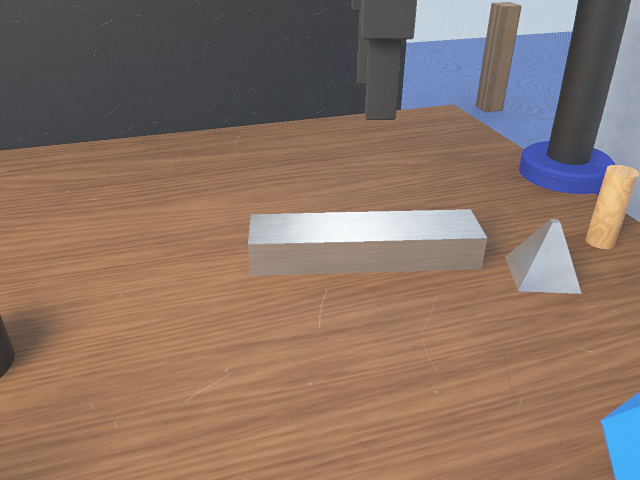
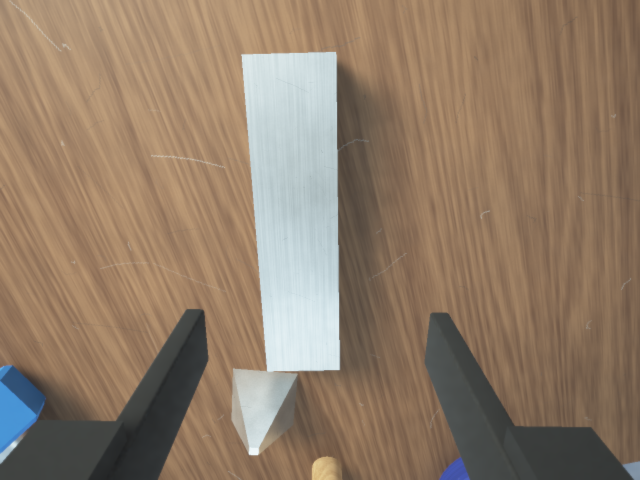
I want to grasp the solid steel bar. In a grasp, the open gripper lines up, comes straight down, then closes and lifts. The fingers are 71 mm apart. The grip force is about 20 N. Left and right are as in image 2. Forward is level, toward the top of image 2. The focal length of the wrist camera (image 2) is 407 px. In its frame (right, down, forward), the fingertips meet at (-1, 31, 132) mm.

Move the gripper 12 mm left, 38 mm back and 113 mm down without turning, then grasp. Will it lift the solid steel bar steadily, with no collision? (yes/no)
no

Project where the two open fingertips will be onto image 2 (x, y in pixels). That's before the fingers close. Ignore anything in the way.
(241, 286) and (356, 287)
